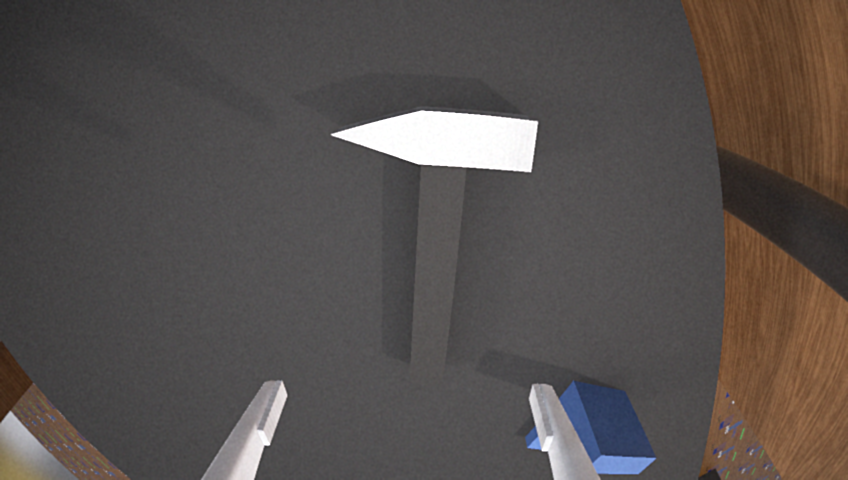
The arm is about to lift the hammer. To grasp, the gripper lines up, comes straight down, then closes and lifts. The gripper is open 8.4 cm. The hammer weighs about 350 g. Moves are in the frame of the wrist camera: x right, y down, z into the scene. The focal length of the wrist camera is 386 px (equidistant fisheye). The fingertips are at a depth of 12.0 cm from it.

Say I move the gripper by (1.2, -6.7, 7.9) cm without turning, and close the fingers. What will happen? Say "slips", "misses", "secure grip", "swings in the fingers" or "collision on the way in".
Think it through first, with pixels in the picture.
Open fingertips: (356, 210) and (515, 210)
Their height above the table: 0.6 cm
Way in: clear.
The fingers overlap it by 1.2 cm from their tips.
Width at the pads: 2.1 cm
Once gripped, the pads press on it about 5° from head-on.
Weight: about 350 g
Center of mass: (450, 151), 3.2 cm horizontally from the middle of where it's gripped
The pads can hold that.
Answer: secure grip
